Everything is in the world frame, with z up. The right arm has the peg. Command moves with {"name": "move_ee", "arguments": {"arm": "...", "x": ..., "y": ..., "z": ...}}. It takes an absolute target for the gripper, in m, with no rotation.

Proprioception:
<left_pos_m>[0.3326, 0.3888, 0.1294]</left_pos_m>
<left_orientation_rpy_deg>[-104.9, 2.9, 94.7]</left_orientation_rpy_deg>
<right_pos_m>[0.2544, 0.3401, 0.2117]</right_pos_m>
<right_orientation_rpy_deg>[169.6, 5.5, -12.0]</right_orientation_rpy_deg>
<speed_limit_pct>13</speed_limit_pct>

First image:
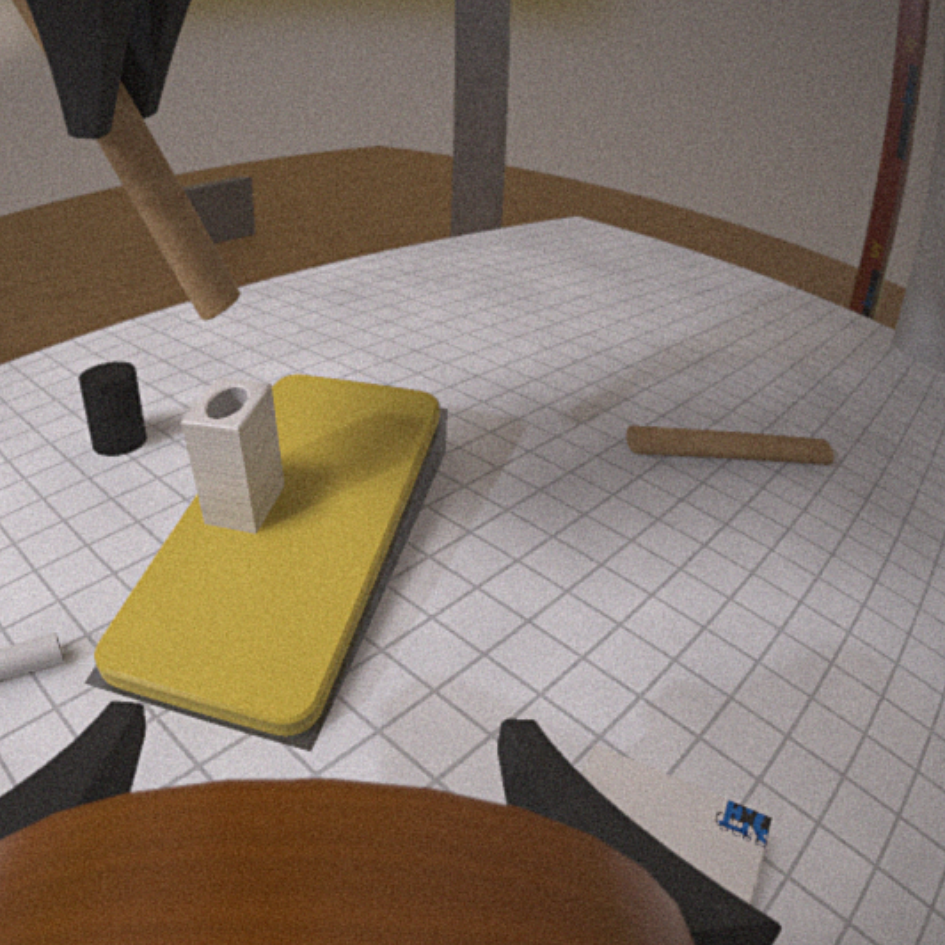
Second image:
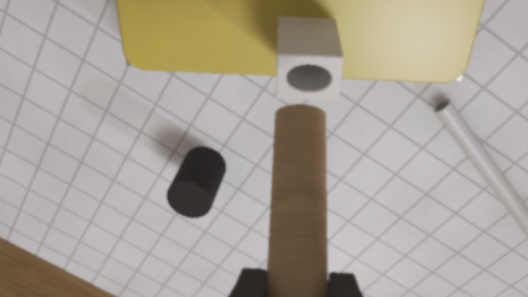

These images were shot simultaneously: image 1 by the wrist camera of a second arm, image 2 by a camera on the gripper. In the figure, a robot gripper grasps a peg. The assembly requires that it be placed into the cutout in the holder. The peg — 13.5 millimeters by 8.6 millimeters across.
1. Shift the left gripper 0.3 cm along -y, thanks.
{"name": "move_ee", "arguments": {"arm": "left", "x": 0.3326, "y": 0.3858, "z": 0.1294}}
